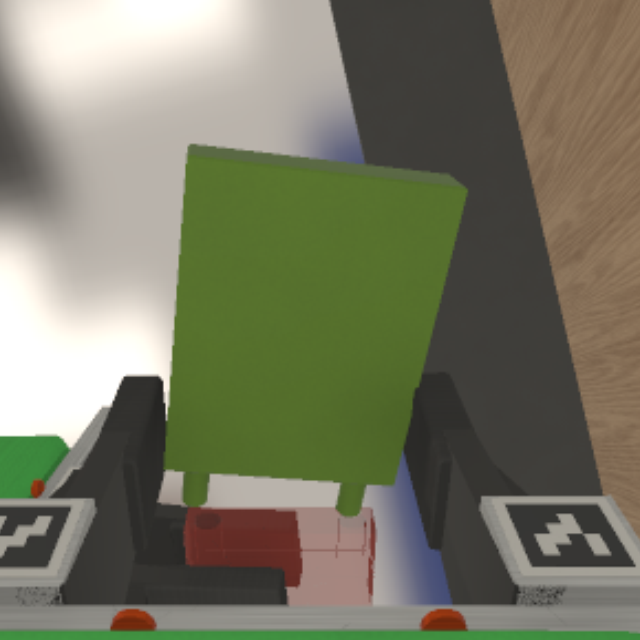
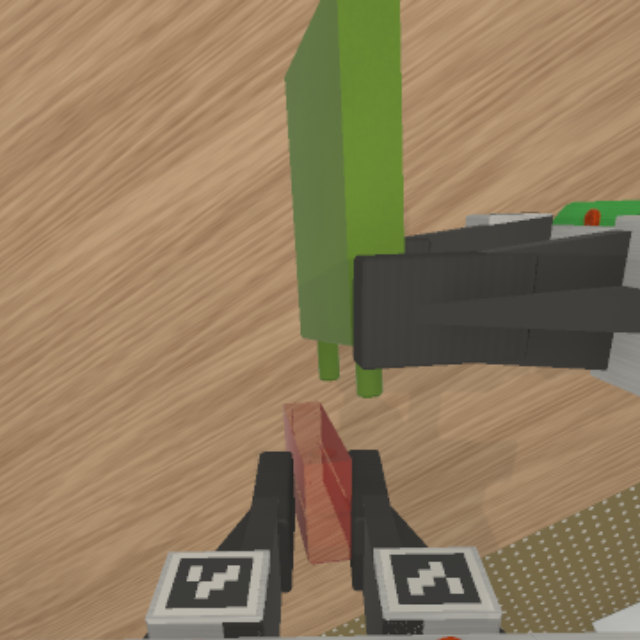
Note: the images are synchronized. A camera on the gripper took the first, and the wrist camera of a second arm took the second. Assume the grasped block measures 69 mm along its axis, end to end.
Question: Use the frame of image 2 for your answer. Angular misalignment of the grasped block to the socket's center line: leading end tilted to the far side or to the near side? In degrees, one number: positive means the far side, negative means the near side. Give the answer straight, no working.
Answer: -8
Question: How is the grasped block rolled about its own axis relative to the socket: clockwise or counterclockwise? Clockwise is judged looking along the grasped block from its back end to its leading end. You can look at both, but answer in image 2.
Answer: Counterclockwise
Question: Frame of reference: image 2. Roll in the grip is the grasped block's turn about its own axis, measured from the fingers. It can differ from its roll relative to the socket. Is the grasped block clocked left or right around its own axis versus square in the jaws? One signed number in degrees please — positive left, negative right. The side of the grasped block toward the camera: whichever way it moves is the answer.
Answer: -5
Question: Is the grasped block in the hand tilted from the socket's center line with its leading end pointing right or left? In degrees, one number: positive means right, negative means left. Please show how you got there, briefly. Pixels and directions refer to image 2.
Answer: Leading end at (347, 387)
50 mm back along its center line: (336, 140)
If it were straight, that would be at (343, 132)
The difference has a component of 6.3 px left
At about 5.1 px/mm, that's 6.3 / 5.1 = 1.2 mm
Its back end leans asin(1.2 / 50) = 1° that way, so its leading end points right
=> 1
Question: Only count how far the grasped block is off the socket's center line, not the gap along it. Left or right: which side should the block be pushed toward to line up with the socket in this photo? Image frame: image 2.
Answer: left
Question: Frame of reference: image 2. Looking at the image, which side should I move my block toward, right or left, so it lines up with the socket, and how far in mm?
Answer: Left, 8.1 mm
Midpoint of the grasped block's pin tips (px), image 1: (271, 506)
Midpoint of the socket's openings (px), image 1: (279, 520)
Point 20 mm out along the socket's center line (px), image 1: (278, 443)
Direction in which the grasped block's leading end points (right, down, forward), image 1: [-0.12, 0.87, 0.47]
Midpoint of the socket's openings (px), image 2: (312, 428)
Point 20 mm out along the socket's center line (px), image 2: (309, 342)
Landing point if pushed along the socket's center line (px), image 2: (348, 427)
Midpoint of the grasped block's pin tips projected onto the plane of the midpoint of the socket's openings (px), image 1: (272, 543)
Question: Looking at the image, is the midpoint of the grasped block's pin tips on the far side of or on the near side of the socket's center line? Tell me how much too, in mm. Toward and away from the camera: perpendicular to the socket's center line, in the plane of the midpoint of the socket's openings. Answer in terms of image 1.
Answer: 8.0 mm to the near side
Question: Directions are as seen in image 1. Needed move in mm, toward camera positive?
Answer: -8.0 mm
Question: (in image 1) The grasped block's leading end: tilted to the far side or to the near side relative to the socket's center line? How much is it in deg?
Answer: 0°
